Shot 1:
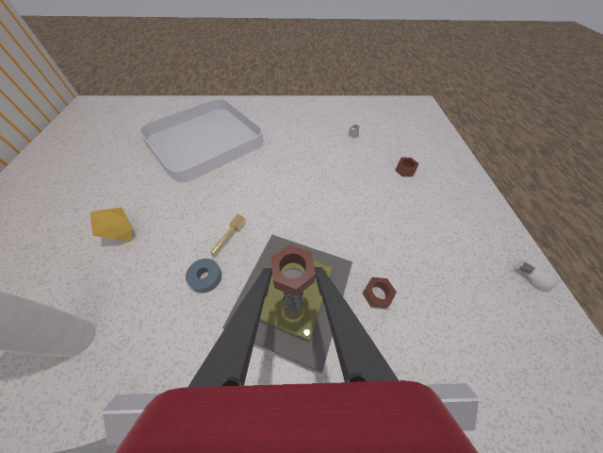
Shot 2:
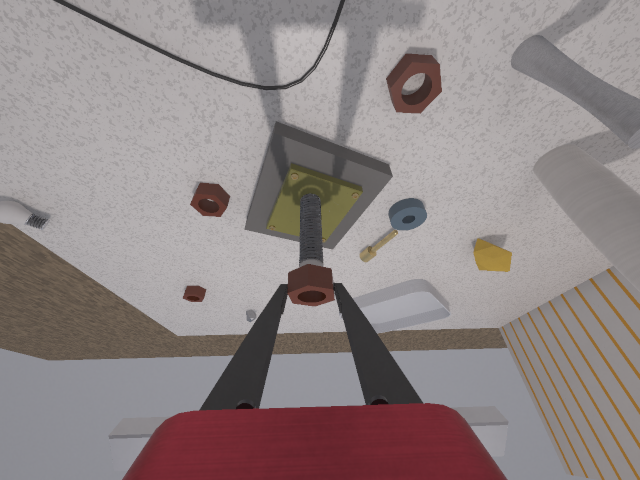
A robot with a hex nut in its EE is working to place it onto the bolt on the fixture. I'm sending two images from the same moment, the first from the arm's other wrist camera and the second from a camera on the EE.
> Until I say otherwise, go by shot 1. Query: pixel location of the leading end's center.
(292, 274)
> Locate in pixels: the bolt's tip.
(293, 278)
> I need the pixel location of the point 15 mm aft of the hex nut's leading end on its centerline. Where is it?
(292, 266)
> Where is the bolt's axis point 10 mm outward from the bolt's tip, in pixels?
(292, 273)
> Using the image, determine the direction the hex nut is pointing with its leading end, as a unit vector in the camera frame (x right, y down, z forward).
[-0.01, 0.57, 0.82]
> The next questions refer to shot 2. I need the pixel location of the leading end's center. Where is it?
(311, 276)
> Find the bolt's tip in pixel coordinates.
(311, 266)
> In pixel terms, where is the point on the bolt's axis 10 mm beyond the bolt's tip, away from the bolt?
(311, 278)
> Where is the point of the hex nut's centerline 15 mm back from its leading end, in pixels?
(311, 294)
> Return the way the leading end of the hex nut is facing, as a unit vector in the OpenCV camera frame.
[-0.03, -0.79, 0.61]
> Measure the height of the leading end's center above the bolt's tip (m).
0.0084 m
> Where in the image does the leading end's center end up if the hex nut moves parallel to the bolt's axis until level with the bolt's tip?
(311, 266)
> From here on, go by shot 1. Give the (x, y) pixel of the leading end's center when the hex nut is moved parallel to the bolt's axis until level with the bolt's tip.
(293, 278)
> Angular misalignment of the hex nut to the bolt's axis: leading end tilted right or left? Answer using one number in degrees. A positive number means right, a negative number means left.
0
